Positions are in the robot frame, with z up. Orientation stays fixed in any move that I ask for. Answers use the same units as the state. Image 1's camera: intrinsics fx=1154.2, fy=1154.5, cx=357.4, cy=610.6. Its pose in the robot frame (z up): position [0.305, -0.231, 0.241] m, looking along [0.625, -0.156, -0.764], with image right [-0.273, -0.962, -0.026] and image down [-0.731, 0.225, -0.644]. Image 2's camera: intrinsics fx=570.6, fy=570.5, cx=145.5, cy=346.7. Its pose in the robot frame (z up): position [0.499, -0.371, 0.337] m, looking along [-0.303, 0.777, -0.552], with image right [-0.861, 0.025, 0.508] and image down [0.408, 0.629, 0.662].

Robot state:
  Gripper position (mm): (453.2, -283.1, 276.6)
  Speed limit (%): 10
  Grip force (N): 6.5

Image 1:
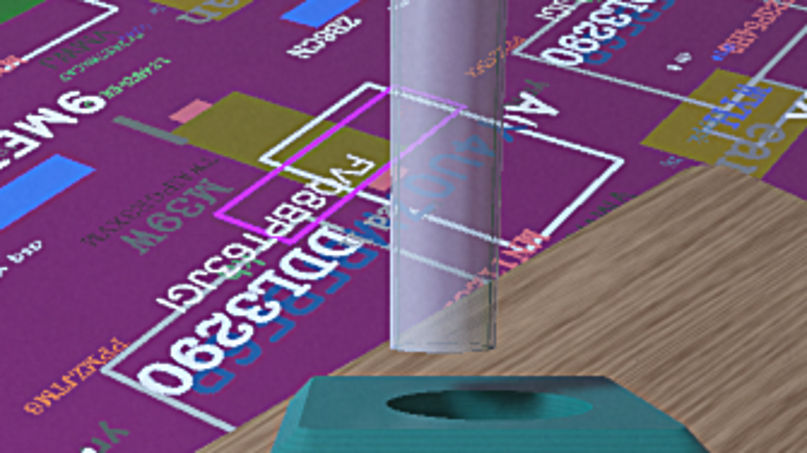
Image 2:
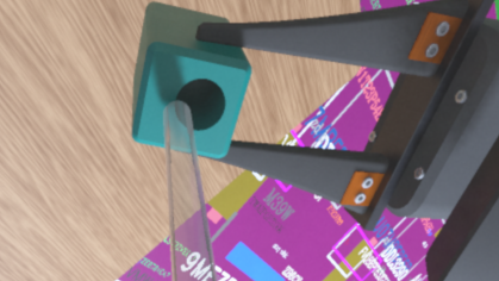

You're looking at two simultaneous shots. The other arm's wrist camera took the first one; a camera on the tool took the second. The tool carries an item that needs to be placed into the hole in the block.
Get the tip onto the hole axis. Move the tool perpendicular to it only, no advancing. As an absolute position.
(445.5, -284.9, 280.7)
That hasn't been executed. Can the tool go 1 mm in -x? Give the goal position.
(452.2, -283.1, 276.6)
